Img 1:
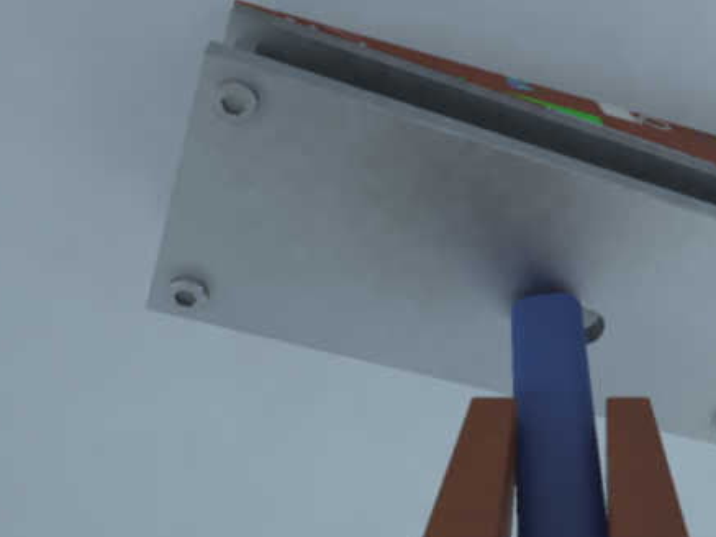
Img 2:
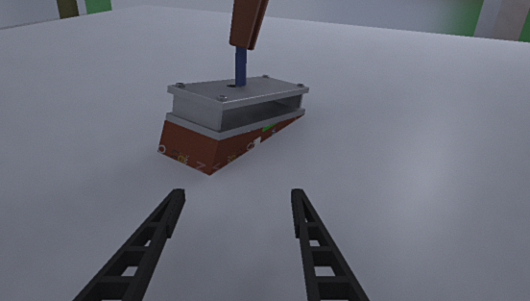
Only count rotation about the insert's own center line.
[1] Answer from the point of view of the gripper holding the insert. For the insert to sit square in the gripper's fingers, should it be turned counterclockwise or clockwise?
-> clockwise
